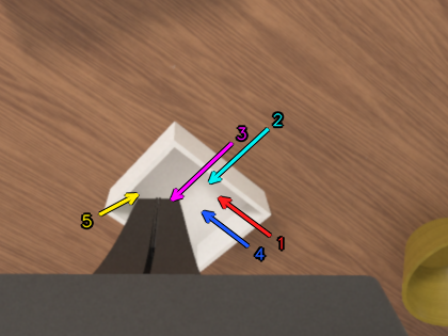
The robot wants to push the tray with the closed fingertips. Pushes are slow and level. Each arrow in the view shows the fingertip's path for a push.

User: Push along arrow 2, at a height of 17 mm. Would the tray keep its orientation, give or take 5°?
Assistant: Yes
